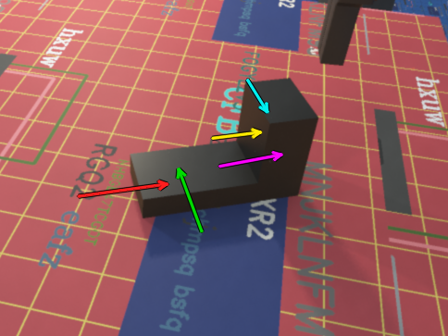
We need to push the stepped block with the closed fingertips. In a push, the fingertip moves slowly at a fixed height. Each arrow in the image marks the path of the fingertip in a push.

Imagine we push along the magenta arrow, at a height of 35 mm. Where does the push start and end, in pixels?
From (219, 166) to (281, 154)

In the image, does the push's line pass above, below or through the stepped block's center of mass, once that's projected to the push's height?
Below it

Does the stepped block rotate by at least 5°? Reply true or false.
true
